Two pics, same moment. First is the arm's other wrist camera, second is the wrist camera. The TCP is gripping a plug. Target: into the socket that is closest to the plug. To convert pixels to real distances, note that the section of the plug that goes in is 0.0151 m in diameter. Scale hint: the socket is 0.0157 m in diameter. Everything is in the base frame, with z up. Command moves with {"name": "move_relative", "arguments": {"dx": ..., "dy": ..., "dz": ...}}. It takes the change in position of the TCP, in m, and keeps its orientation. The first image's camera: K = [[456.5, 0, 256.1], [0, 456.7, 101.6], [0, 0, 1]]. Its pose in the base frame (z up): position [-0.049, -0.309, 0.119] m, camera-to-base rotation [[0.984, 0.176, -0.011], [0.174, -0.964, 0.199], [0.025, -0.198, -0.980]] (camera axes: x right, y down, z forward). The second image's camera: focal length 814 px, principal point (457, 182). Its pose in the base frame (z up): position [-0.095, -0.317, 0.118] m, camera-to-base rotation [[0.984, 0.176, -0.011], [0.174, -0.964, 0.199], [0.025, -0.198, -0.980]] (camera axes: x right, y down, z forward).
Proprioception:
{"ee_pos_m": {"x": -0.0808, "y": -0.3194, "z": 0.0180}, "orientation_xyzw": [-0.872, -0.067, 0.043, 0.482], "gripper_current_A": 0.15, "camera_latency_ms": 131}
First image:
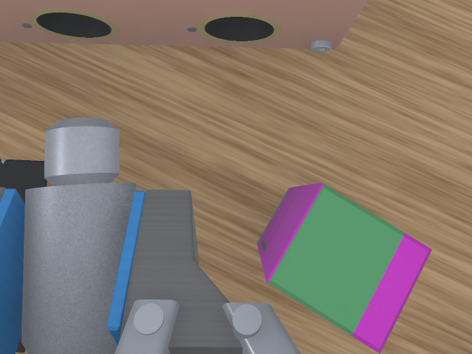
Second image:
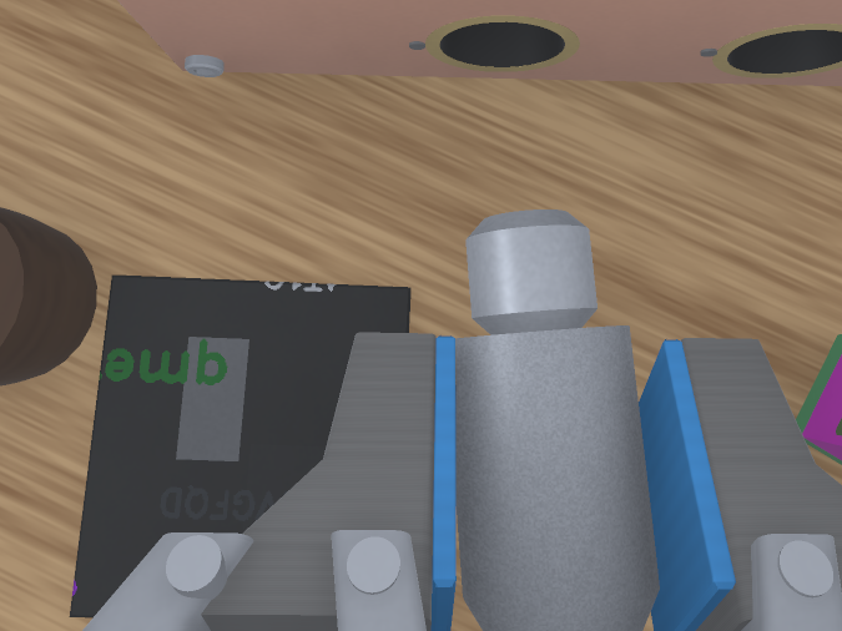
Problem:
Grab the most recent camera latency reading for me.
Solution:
131 ms

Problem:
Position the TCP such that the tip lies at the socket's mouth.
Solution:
{"name": "move_relative", "arguments": {"dx": -0.0065, "dy": 0.0207, "dz": 0.0018}}

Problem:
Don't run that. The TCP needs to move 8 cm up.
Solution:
{"name": "move_relative", "arguments": {"dx": 0.0000, "dy": 0.0000, "dz": 0.0800}}
